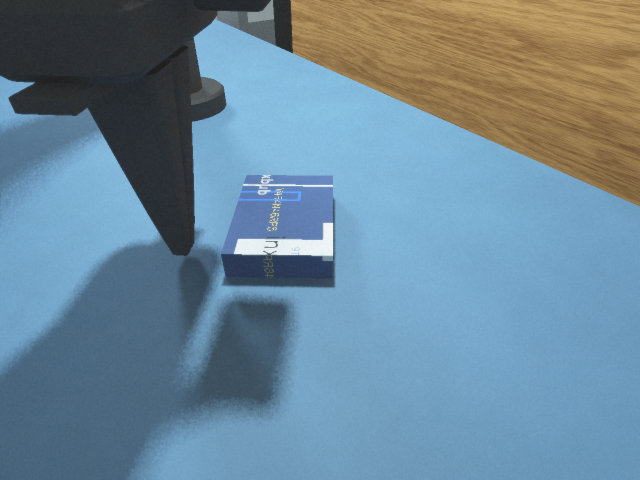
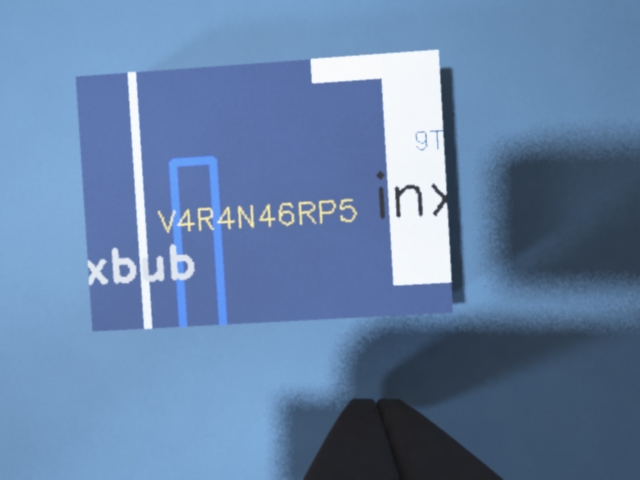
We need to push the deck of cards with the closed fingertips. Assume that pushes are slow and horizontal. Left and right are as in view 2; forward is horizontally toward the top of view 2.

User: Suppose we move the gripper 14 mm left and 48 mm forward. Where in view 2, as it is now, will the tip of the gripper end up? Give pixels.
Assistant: [323, 237]

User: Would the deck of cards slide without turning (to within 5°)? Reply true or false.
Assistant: false
